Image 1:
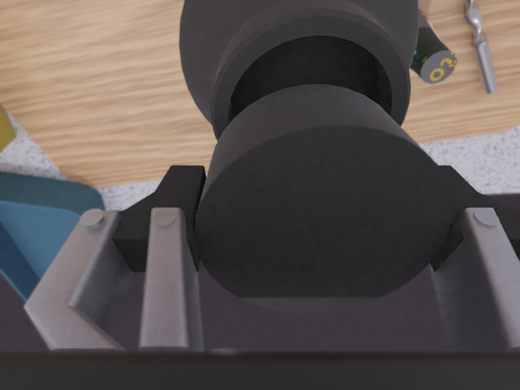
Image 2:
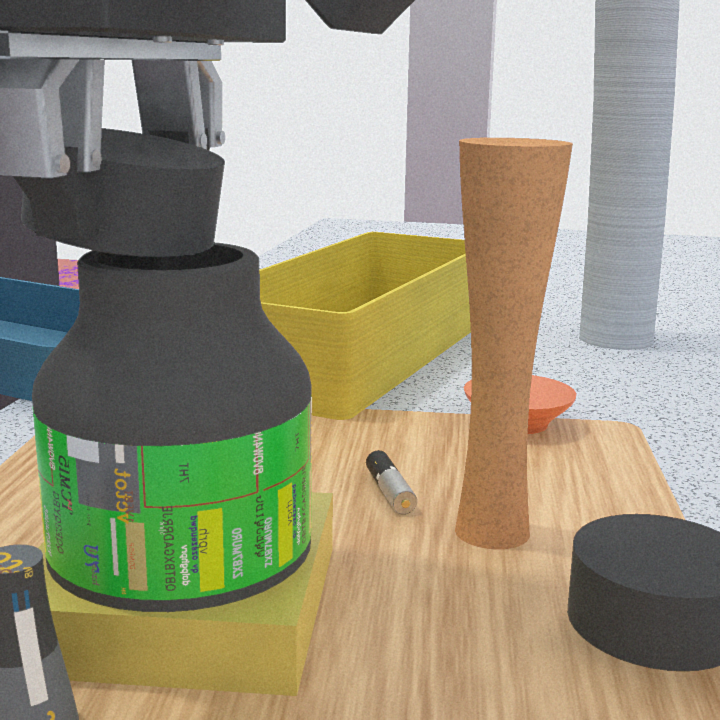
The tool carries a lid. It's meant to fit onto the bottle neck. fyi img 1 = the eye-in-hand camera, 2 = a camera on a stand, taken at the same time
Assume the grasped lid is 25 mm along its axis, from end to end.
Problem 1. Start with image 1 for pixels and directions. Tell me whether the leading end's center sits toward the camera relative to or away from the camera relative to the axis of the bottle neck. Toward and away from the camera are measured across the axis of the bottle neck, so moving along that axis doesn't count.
Away
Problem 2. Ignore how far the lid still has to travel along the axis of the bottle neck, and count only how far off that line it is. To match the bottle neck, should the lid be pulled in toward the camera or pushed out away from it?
Pulled in
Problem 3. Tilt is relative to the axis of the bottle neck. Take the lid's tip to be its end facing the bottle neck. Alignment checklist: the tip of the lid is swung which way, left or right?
left
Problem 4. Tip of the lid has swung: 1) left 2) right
1
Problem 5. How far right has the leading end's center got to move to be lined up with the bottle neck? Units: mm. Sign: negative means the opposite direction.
4
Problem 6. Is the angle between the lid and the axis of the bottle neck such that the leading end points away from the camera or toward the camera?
Away
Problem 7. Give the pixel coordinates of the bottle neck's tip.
(308, 122)
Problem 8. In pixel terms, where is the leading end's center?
(305, 181)
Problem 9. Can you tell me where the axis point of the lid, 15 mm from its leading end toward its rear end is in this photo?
(313, 214)
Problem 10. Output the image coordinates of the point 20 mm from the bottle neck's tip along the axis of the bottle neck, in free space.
(318, 171)
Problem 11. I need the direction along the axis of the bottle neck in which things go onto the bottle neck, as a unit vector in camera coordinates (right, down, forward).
[0.00, -0.72, 0.69]
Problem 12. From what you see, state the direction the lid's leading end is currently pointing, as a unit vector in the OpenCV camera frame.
[0.00, -0.59, 0.81]
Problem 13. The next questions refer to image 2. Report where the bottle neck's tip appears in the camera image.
(169, 255)
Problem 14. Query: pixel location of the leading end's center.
(120, 229)
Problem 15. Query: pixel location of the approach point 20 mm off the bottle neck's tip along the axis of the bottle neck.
(166, 187)
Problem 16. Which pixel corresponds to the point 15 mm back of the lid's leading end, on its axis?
(125, 179)
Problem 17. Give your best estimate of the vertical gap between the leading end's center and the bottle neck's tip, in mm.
7
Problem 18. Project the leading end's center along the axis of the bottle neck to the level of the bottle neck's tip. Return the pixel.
(121, 252)
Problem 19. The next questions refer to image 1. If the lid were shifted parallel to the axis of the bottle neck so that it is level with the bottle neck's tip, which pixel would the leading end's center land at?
(302, 166)
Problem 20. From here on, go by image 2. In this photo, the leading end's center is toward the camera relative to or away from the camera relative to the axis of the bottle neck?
Away
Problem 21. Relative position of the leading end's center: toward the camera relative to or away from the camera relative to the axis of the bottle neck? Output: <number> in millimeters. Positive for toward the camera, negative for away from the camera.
-7
